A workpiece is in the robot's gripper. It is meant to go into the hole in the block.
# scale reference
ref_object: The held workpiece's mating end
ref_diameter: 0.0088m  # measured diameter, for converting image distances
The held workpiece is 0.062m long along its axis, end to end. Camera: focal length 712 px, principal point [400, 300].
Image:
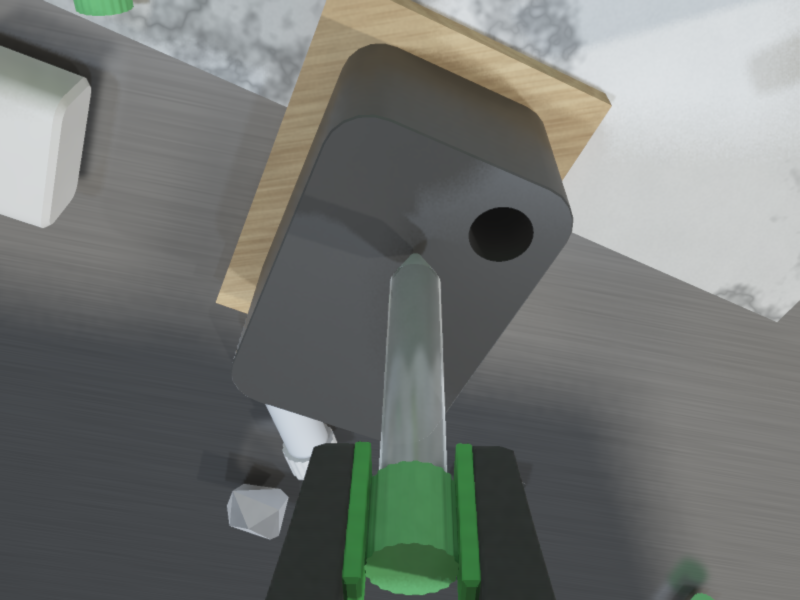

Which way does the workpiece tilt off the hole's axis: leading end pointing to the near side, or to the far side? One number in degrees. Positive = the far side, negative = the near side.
-0.9
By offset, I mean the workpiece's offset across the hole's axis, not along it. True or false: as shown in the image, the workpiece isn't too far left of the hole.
False
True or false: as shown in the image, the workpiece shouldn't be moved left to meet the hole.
True
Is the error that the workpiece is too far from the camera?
Yes
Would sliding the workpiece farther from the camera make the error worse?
Yes
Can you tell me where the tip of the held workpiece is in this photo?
[415, 258]
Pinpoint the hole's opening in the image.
[501, 235]
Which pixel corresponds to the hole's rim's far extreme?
[501, 261]
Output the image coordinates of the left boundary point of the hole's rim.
[468, 237]
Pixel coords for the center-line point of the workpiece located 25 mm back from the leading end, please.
[414, 350]
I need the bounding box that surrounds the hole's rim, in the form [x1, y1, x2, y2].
[468, 206, 533, 261]
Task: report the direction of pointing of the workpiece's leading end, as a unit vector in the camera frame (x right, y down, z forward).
[0.02, -0.62, 0.78]
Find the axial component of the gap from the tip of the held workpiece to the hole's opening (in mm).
1.8
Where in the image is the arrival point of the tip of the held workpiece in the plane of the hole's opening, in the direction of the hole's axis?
[415, 252]
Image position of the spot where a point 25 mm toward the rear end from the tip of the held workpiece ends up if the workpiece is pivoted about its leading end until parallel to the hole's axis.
[413, 348]
